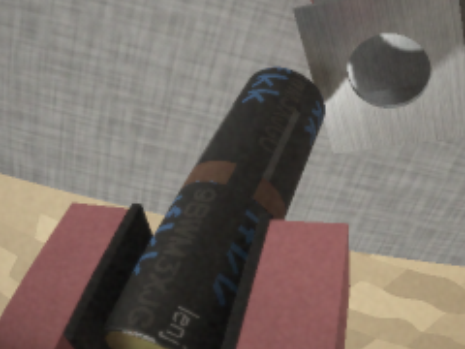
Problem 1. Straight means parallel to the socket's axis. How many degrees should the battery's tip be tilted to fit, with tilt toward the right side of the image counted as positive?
-6.2°
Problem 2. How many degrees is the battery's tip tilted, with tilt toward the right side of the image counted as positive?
6.2°
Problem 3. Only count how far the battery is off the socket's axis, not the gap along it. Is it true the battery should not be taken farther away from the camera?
Yes
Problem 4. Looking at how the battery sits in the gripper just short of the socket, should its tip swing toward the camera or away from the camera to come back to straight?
Its tip should swing 6.8° away from the camera.
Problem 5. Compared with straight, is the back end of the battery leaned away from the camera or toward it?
Away from the camera
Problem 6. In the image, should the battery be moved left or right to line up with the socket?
Right
